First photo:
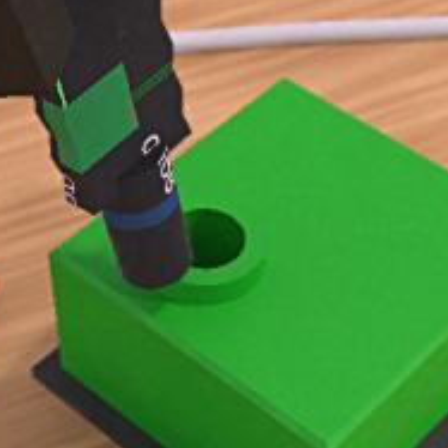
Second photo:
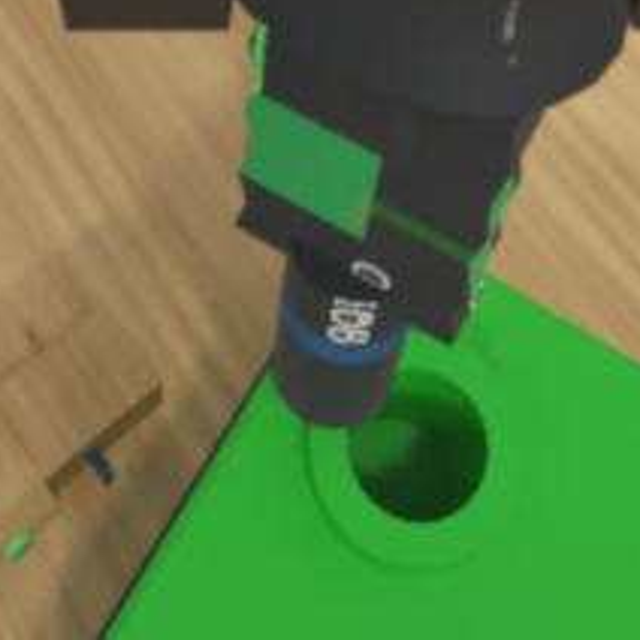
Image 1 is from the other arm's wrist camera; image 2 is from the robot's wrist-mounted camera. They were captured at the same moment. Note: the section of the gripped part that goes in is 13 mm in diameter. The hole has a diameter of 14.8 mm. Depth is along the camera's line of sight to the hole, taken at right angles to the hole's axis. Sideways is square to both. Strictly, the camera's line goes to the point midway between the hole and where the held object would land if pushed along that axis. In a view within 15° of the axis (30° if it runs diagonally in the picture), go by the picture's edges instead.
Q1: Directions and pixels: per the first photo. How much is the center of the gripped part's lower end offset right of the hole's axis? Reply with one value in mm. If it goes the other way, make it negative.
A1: -8
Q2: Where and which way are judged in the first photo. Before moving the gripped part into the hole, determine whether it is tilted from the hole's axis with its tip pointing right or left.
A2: right
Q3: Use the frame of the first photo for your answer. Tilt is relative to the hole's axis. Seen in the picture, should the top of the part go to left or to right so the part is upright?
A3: right
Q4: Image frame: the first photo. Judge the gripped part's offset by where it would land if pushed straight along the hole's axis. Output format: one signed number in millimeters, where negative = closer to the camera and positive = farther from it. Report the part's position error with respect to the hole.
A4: -7
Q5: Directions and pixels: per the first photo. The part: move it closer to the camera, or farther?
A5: Farther
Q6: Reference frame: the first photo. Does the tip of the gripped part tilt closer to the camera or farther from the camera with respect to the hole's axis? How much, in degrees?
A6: closer, 3°
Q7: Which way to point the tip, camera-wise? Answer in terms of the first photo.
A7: Away from the camera.
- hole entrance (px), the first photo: (204, 238)
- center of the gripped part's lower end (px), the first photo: (156, 263)
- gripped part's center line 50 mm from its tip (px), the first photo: (87, 13)
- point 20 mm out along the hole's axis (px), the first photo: (207, 153)
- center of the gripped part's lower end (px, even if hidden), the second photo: (332, 369)
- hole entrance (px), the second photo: (417, 442)
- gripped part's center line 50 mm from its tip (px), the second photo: (399, 57)
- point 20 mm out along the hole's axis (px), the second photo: (451, 391)
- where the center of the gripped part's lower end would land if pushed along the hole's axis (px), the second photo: (331, 373)
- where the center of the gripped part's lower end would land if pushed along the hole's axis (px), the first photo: (156, 269)
